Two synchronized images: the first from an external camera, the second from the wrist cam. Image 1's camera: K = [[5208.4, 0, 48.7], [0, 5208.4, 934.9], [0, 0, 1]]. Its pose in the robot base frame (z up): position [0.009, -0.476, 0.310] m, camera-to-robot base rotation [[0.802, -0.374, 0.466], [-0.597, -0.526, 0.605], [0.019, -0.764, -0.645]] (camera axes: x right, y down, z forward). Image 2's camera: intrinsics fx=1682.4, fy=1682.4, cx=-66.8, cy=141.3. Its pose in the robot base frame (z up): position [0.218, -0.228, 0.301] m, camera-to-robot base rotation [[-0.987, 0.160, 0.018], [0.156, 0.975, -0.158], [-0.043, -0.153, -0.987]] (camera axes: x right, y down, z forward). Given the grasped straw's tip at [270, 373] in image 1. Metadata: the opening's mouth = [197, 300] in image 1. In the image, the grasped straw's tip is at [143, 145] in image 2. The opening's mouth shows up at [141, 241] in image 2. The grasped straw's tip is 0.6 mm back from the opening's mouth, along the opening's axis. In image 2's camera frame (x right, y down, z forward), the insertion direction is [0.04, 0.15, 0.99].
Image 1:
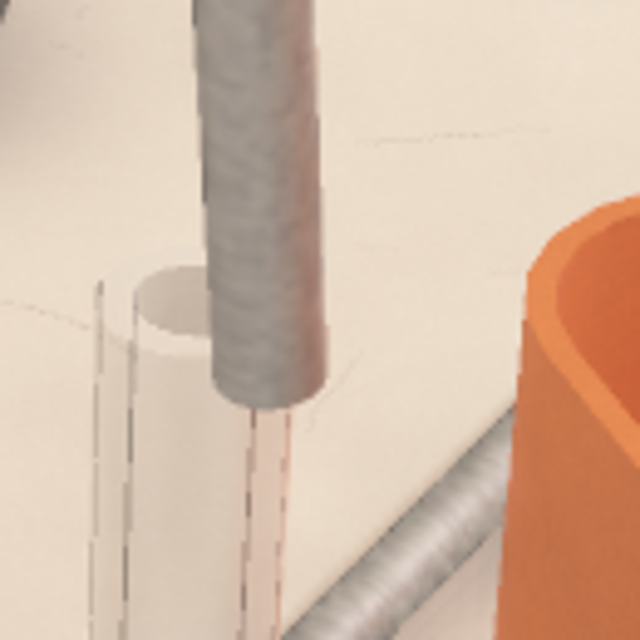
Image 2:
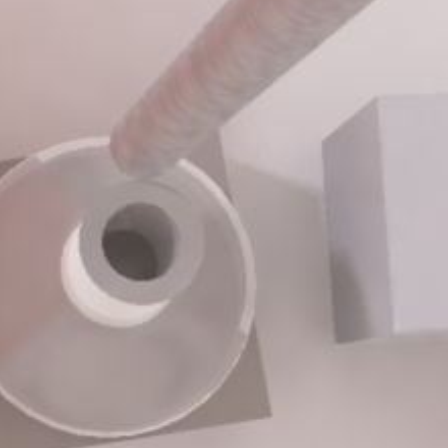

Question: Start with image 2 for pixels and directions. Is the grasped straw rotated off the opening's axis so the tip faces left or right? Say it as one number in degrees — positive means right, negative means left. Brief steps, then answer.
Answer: Tip at [143, 145]
50 mm back along its center line: [260, 32]
If it were straight, that would be at [192, 54]
The difference has a component of 70.0 px right
At about 12.18 px/mm, that's 70.0 / 12.18 = 5.7 mm
Its upper end leans asin(5.7 / 50) = 7° that way, so its tip points left
=> -7
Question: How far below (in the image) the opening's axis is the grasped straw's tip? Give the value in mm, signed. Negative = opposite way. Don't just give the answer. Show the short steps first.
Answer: Tip at [143, 145], opening at [141, 241]
Gap along the axis ≈ 0.6 mm
Pushed straight in, it lands at [143, 146]
Its miss has a component of 95.4 px up in the image
Scale that way ≈ 8.89 px/mm
Offset = 95.4 / 8.89 = 10.7 mm
=> -10.7
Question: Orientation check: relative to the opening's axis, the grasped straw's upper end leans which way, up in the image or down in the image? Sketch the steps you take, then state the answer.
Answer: Tip at [143, 145]
50 mm back along its center line: [260, 32]
If it were straight, that would be at [192, 54]
The difference has a component of 21.9 px up in the image
At about 11.85 px/mm, that's 21.9 / 11.85 = 1.8 mm
Its upper end leans asin(1.8 / 50) = 2° that way, so its tip points down in the image
=> up
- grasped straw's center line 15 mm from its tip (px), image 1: [261, 193]
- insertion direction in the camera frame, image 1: [-0.02, 0.76, 0.65]
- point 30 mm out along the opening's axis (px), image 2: [166, 211]
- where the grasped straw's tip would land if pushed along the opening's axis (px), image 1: [269, 381]
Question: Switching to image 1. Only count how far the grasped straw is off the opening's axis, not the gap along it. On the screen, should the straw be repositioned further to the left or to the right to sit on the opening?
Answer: It should be repositioned further to the left.
